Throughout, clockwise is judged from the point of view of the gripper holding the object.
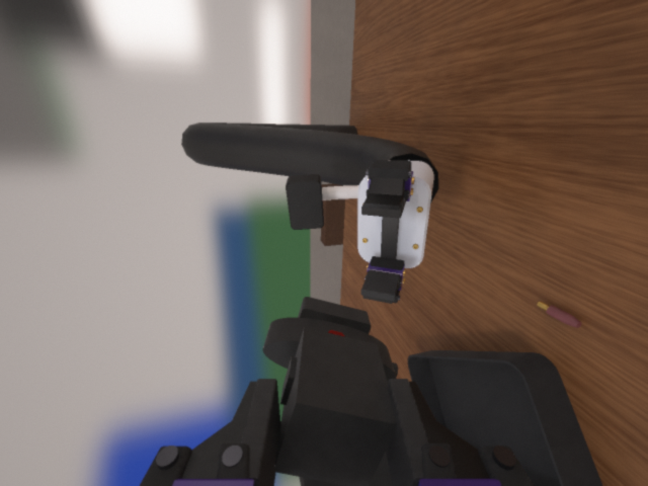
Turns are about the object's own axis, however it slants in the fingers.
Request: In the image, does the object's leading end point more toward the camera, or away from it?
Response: Away

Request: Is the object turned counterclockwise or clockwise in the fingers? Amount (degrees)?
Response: Clockwise, 16°
